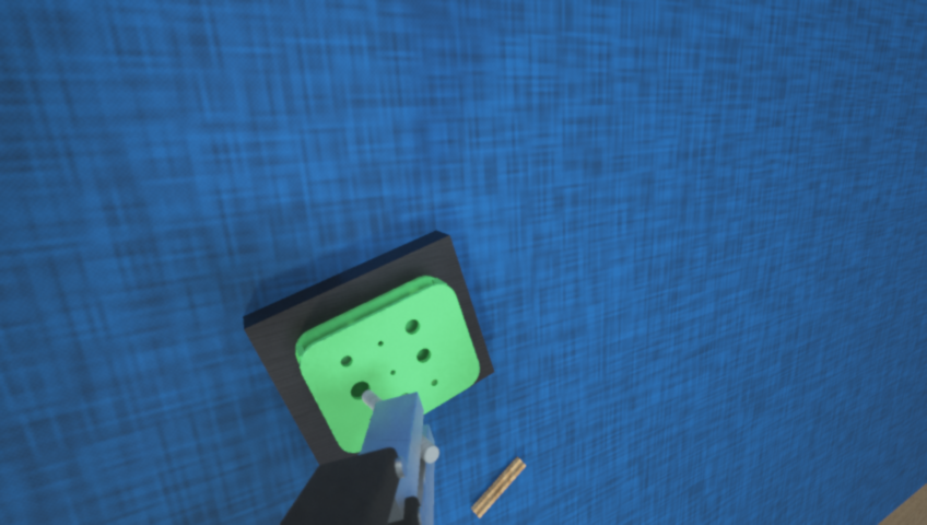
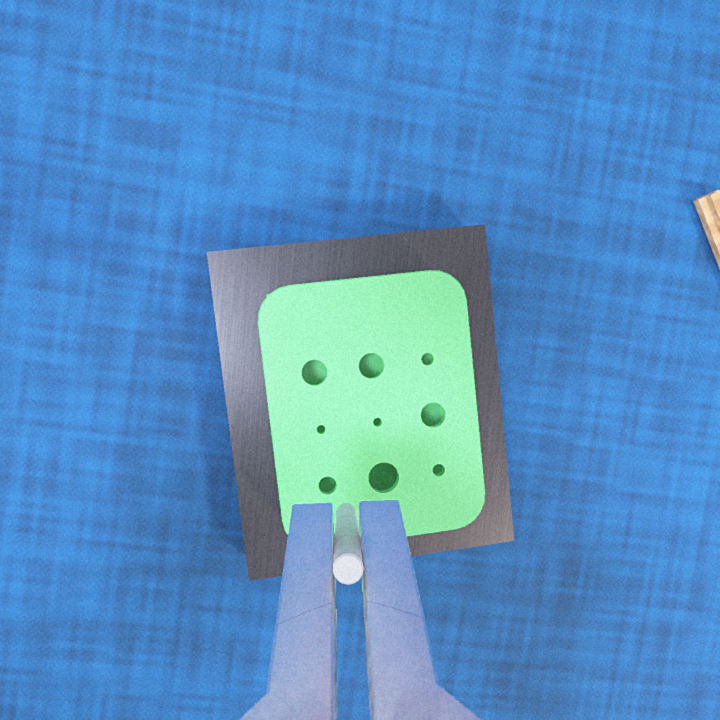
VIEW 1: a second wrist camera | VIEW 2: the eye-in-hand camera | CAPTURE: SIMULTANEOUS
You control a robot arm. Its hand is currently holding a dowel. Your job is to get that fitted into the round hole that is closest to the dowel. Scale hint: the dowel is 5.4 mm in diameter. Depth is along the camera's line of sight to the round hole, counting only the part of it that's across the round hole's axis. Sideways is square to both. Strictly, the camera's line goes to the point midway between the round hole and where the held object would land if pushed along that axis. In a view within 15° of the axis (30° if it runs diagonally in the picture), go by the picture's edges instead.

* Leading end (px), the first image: (367, 396)
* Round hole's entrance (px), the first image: (346, 361)
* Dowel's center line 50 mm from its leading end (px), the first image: (423, 446)
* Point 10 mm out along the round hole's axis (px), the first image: (351, 370)
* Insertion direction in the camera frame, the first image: [-0.45, -0.21, 0.87]
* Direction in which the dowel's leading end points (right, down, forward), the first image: [-0.54, -0.08, 0.84]
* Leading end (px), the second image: (346, 512)
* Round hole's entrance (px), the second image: (327, 485)
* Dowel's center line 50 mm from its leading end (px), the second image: (347, 560)
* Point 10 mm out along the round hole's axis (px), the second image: (329, 494)
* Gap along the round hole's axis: 31 mm
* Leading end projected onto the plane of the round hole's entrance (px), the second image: (336, 482)
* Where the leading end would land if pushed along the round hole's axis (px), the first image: (350, 365)

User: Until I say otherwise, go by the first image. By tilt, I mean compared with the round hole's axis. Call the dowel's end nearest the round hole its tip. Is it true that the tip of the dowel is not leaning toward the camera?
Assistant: Yes

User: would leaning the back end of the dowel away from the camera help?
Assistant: yes

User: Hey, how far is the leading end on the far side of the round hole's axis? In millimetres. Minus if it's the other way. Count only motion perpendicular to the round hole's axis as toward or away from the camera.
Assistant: 3

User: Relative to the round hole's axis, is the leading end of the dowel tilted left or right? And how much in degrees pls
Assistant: Left, 8°
